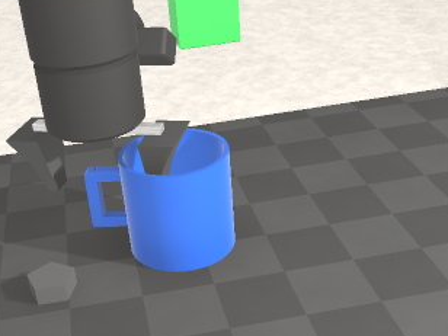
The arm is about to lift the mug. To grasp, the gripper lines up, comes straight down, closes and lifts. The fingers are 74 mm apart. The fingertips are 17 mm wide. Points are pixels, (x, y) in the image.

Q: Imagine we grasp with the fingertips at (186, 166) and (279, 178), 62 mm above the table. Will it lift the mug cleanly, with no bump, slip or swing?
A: Yes.
